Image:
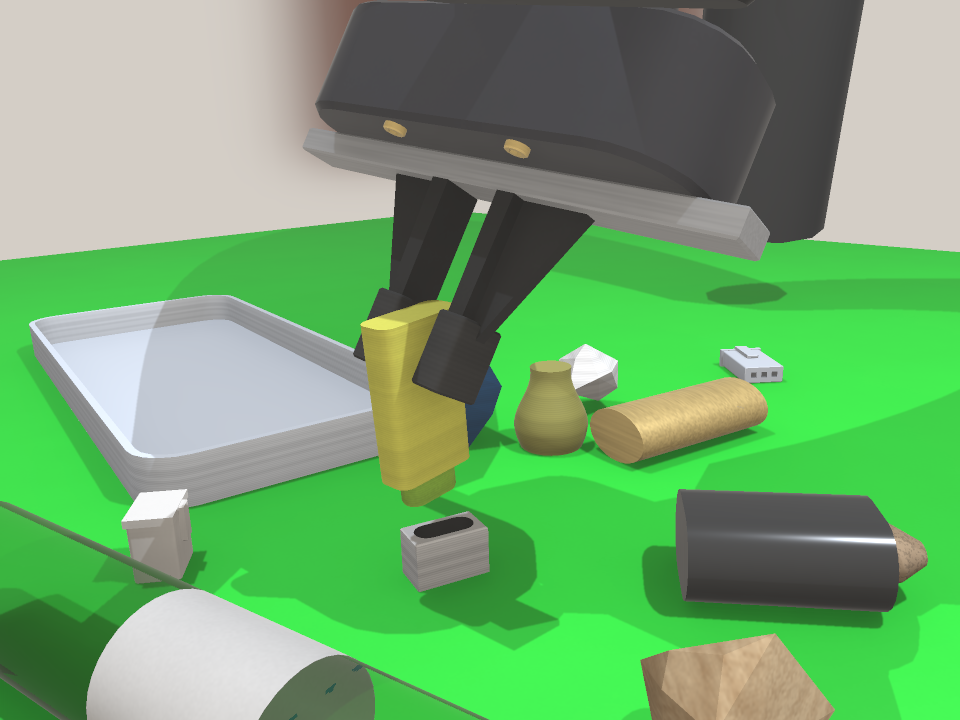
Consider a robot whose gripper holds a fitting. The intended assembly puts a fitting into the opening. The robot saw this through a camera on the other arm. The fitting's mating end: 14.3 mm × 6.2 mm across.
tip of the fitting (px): (429, 493)
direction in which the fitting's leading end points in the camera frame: [0.08, 0.94, 0.33]
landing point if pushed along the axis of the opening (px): (431, 538)
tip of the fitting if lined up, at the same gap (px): (441, 483)
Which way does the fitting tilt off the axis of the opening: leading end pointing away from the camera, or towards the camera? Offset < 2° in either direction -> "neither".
away
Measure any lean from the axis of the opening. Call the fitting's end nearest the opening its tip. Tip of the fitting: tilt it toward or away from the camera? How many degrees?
Toward, 4°
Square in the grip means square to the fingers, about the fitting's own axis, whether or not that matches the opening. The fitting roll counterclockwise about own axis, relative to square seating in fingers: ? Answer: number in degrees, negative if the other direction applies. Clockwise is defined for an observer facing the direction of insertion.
0
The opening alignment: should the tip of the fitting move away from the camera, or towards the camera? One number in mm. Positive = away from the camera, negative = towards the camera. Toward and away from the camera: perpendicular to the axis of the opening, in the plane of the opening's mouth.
5
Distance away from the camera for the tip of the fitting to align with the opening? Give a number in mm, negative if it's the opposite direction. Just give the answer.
5
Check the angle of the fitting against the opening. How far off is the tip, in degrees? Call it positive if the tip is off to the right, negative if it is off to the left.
+3°
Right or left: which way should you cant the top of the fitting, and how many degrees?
Right, 3 degrees
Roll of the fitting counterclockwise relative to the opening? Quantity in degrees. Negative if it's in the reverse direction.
20
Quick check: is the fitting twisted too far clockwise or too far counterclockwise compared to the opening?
counterclockwise
